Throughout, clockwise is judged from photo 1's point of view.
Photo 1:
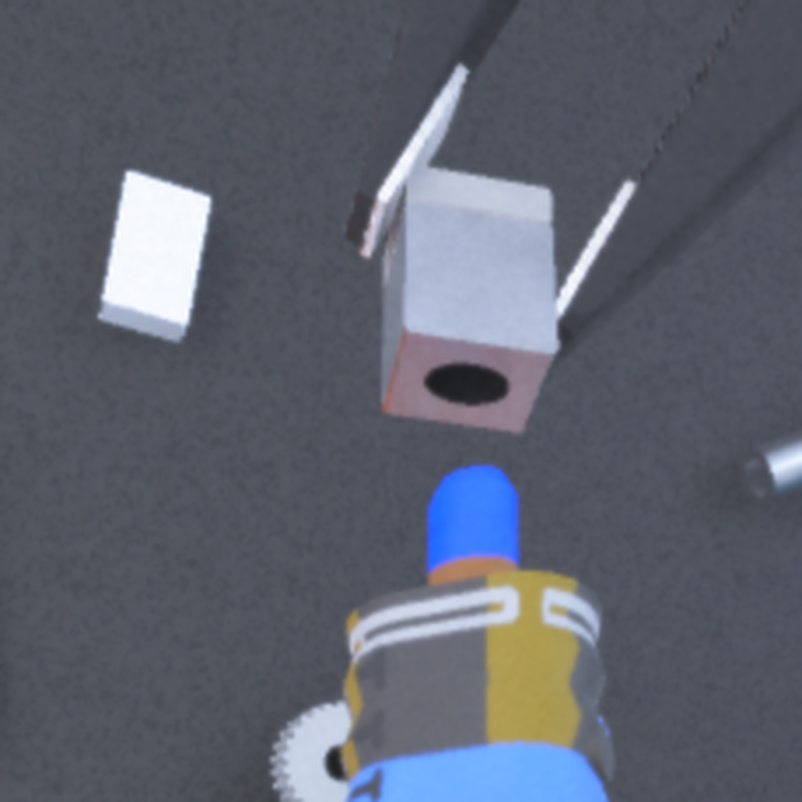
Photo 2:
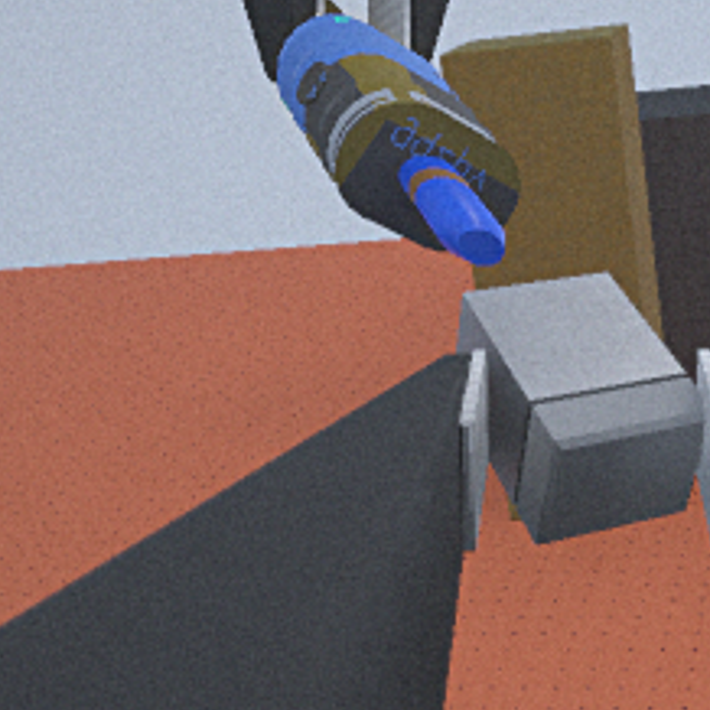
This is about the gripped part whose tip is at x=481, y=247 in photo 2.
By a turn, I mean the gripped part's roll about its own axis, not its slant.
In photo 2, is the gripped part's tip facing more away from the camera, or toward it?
toward
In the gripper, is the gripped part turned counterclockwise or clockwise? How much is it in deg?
counterclockwise, 20°
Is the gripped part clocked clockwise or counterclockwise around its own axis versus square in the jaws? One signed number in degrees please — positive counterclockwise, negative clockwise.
20
